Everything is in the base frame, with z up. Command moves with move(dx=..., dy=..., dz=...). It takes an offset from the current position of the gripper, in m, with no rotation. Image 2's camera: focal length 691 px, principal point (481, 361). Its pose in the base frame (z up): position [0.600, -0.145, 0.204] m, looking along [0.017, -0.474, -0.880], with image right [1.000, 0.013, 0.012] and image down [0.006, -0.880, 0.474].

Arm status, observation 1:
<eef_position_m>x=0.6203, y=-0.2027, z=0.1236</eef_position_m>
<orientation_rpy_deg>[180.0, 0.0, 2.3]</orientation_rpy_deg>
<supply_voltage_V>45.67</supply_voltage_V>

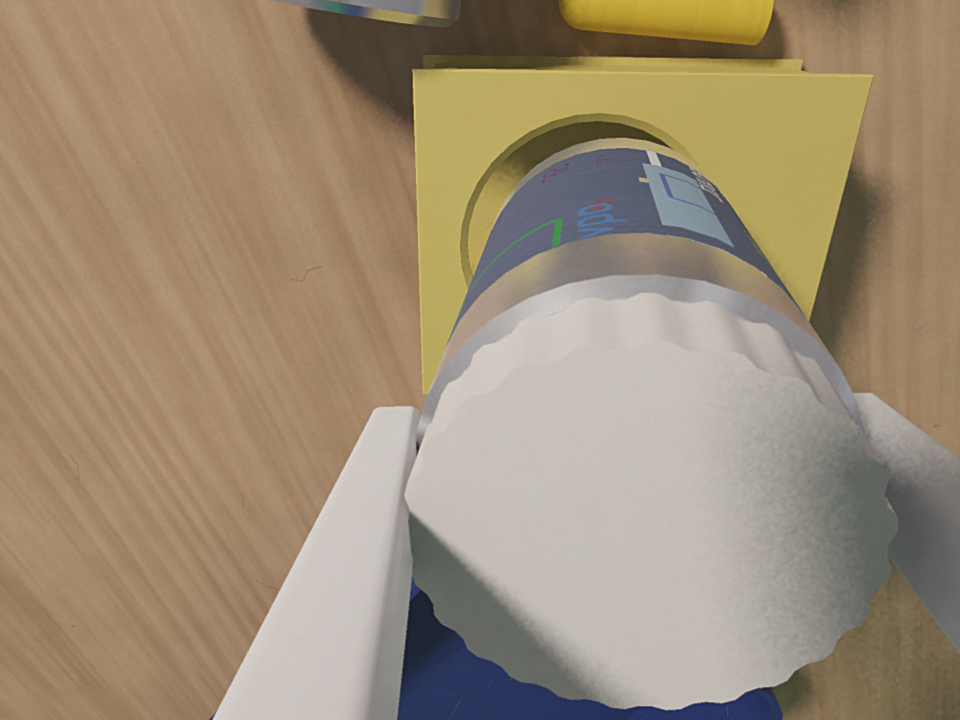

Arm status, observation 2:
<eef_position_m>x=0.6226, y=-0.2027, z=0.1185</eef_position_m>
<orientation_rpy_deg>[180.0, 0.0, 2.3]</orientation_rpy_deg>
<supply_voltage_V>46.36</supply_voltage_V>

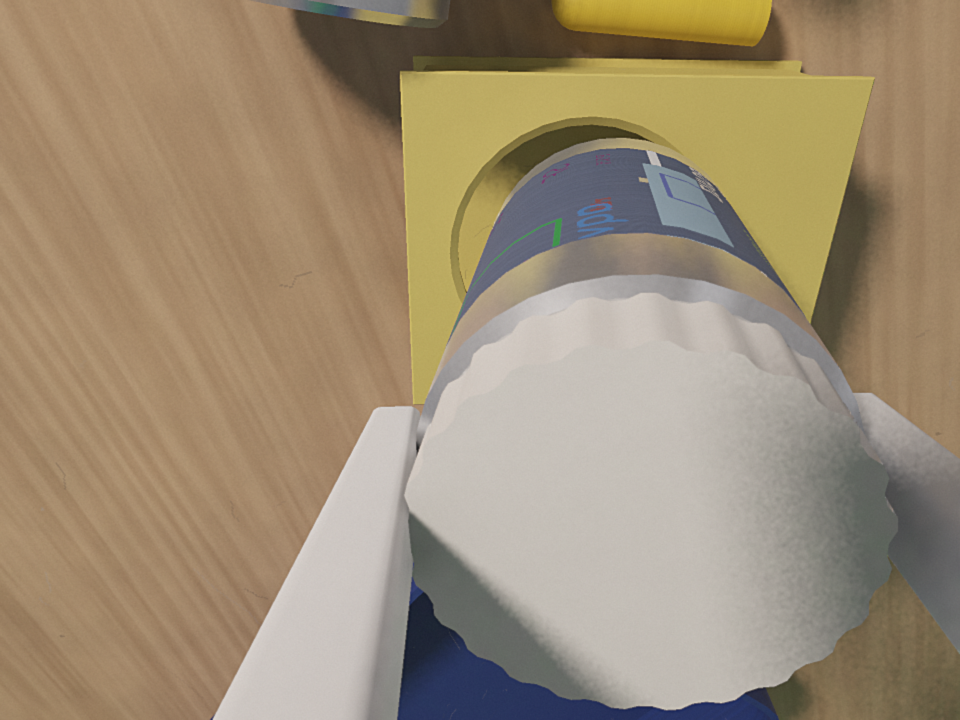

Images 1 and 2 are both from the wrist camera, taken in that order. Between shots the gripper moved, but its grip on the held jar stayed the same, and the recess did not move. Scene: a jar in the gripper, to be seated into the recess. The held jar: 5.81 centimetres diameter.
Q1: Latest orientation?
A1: [180.0, 0.0, 2.3]

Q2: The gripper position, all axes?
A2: x=0.6226, y=-0.2027, z=0.1185
